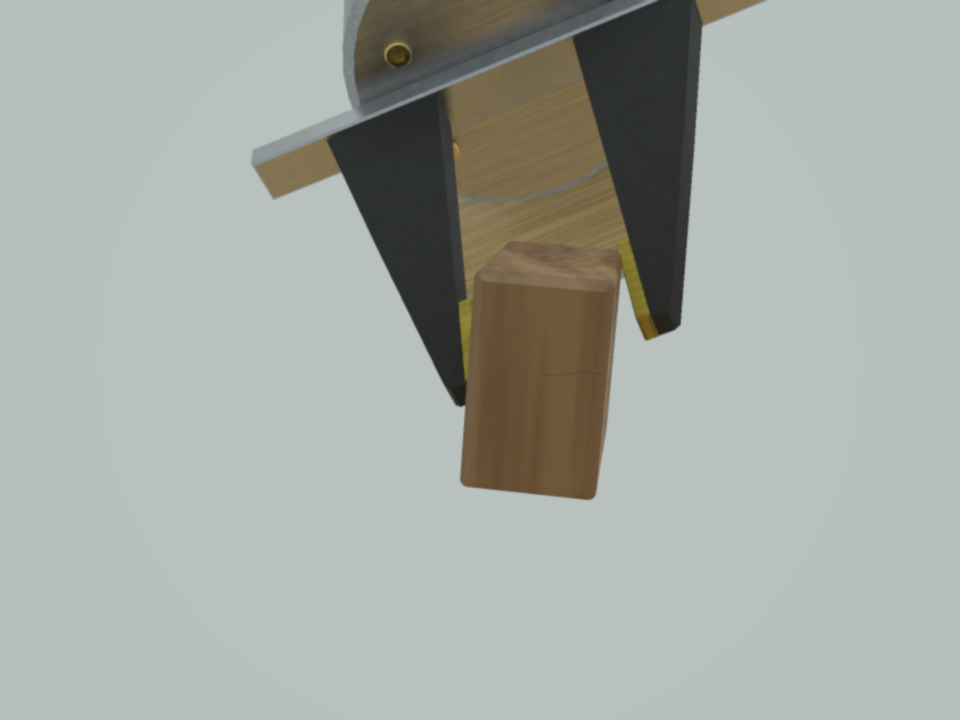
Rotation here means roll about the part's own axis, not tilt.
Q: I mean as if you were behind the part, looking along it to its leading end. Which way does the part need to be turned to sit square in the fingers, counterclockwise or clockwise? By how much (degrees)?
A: 26° clockwise
